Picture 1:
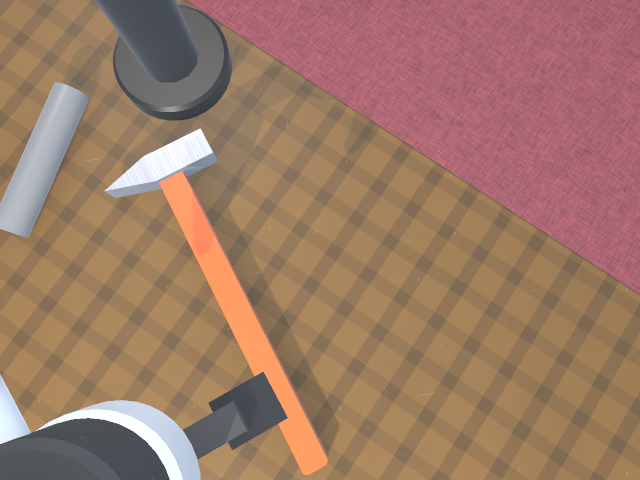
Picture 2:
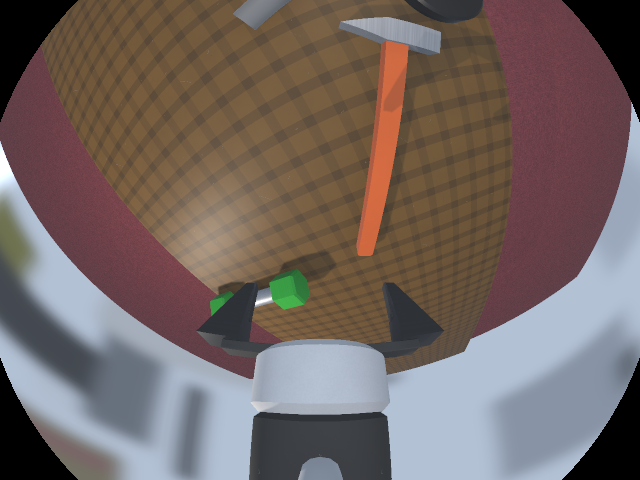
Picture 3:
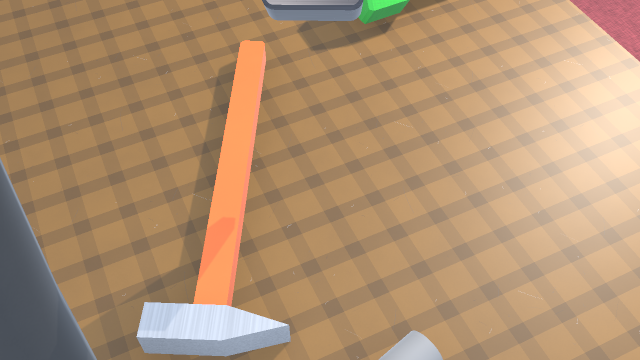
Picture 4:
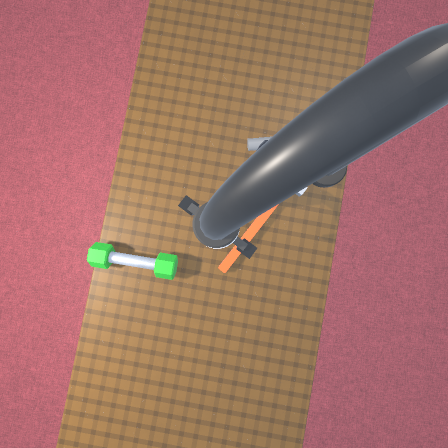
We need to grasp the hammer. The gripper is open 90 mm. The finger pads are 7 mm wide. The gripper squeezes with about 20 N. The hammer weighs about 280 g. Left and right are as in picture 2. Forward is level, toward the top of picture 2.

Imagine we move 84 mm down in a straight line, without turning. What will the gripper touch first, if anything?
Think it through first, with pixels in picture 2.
Path of the gripper's tip: [320, 286] to [320, 217]
Height above the table: 113 mm to 29 mm
Nothing is in the way.
Answer: Nothing
